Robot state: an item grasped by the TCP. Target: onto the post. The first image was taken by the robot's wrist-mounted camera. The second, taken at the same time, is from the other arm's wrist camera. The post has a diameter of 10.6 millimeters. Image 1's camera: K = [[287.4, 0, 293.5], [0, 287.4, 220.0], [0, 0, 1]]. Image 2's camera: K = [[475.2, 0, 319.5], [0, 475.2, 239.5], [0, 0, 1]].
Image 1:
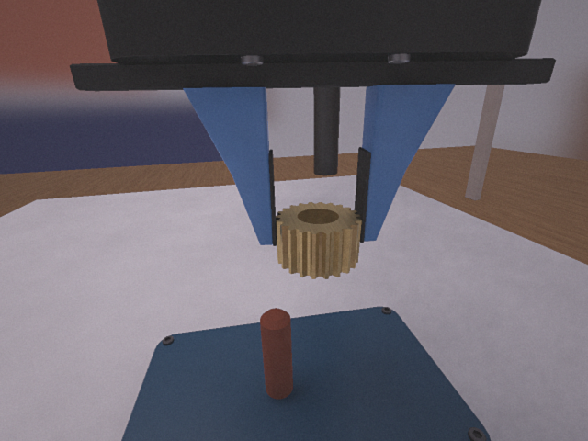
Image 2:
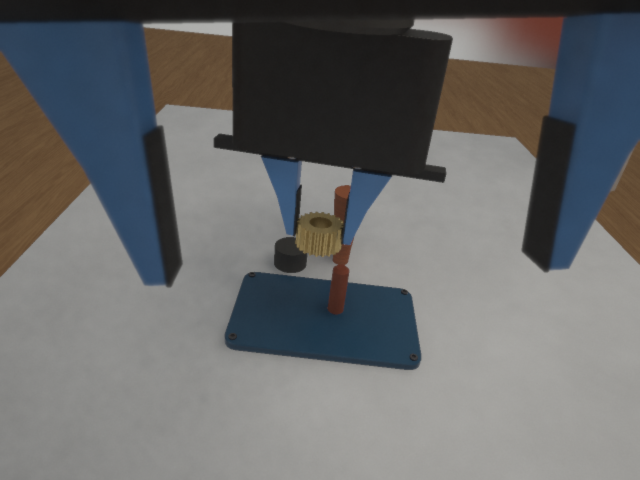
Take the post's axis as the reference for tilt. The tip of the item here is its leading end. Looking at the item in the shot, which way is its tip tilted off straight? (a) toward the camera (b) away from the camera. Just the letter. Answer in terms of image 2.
a
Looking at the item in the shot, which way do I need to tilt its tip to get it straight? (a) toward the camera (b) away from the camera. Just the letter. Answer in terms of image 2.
b
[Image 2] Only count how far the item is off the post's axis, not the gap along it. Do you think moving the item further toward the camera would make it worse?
Yes
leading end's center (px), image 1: (317, 256)
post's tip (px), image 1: (275, 314)
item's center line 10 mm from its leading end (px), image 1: (317, 229)
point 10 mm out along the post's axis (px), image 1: (273, 289)
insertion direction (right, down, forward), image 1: [0.02, 0.93, 0.36]
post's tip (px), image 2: (341, 267)
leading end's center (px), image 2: (318, 244)
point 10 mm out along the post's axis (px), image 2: (343, 254)
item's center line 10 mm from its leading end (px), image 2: (320, 229)
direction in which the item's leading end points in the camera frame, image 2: [-0.09, 0.86, 0.51]
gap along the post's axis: 18 mm
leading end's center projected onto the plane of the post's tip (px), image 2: (315, 268)
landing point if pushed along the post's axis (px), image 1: (317, 299)
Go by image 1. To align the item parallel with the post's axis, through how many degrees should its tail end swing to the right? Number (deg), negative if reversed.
0
